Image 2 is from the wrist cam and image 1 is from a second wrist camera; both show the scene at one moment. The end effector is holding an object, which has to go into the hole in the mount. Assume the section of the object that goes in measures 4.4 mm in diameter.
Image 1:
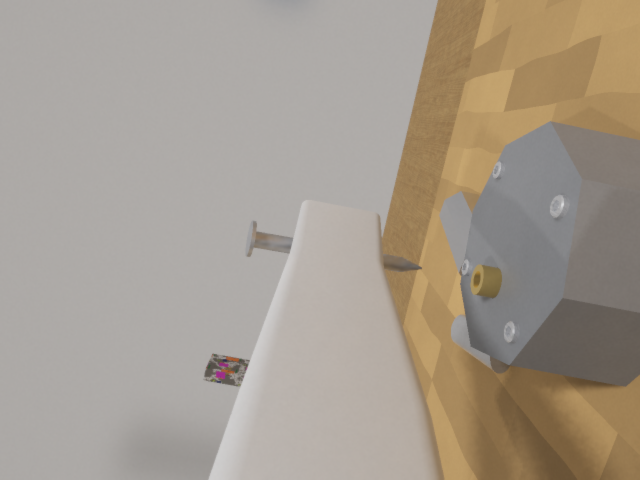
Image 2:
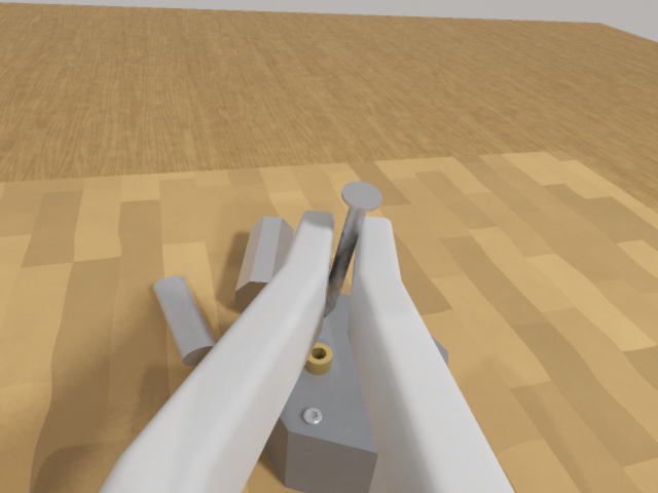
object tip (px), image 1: (421, 268)
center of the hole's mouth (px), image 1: (476, 279)
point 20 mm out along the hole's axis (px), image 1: (411, 266)
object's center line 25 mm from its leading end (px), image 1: (341, 254)
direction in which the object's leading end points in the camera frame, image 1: [0.95, 0.17, 0.26]
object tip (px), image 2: (324, 317)
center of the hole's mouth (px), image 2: (318, 353)
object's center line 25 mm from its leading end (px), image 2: (340, 265)
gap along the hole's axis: 17.2 mm
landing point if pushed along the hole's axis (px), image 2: (320, 354)
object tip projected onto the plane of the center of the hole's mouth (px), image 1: (478, 279)

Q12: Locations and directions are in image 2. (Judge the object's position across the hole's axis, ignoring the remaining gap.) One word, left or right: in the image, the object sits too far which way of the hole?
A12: right

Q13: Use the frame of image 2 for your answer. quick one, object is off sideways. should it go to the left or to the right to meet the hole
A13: to the left

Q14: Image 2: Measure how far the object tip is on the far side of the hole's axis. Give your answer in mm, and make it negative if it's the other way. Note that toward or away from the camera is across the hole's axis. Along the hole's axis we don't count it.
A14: -0.6

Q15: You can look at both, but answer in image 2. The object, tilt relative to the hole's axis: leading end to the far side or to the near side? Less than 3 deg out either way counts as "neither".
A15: far side

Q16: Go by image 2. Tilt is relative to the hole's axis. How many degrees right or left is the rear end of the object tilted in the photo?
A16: 6° right.

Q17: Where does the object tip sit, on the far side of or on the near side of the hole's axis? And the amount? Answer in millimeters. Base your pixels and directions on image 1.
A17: near side, 0.9 mm
